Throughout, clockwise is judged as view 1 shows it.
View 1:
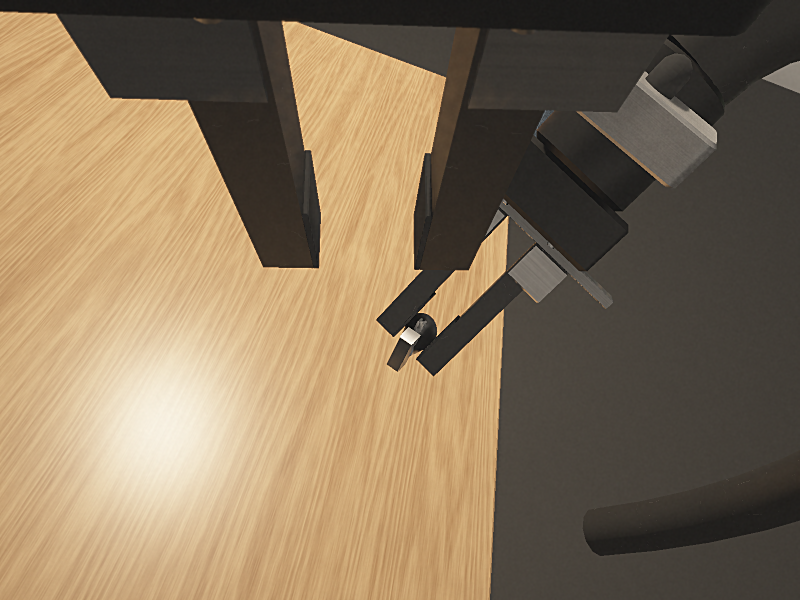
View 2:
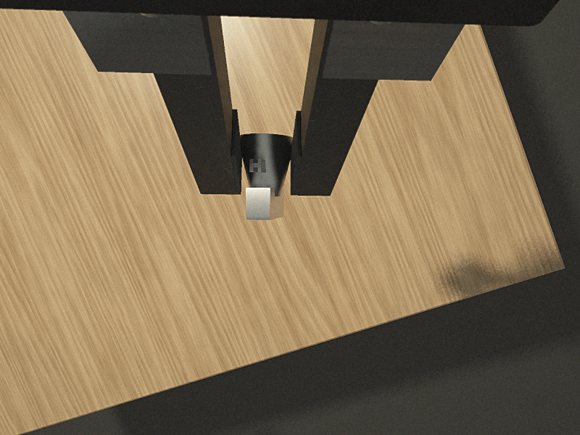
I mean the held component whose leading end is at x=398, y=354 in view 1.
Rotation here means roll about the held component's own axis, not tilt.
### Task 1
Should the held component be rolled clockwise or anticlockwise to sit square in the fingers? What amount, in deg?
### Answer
clockwise, 13 degrees
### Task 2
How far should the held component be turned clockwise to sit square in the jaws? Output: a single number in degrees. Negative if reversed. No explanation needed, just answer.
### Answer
+13
